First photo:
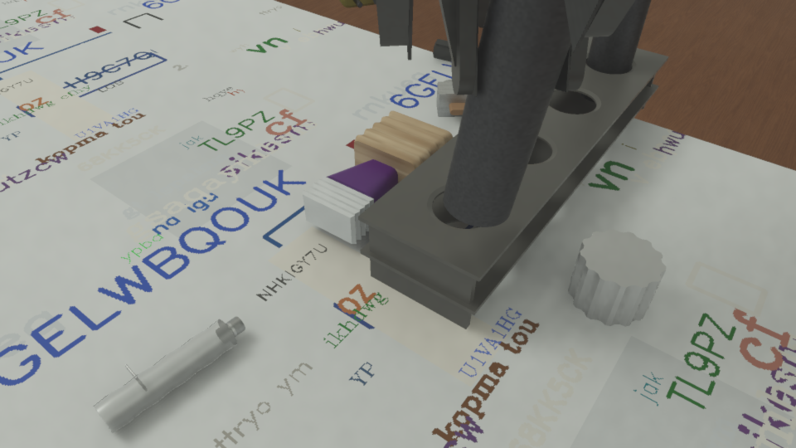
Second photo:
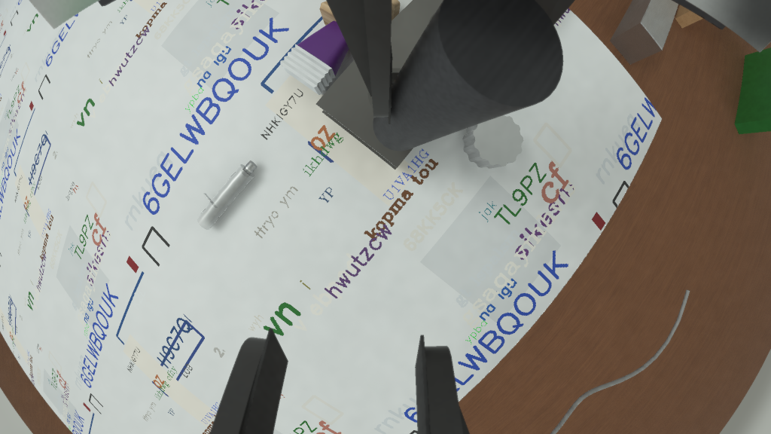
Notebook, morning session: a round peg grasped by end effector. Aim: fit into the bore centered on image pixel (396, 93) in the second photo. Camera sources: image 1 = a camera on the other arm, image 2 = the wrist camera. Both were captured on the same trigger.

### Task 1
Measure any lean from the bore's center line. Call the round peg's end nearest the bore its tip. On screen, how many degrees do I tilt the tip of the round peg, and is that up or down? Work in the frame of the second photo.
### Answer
2°, down
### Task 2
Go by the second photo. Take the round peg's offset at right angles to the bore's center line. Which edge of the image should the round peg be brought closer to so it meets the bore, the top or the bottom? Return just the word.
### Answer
top
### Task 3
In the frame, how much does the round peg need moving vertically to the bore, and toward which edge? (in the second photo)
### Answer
20.8 mm, toward the top edge
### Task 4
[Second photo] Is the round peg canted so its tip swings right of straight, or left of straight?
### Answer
Left
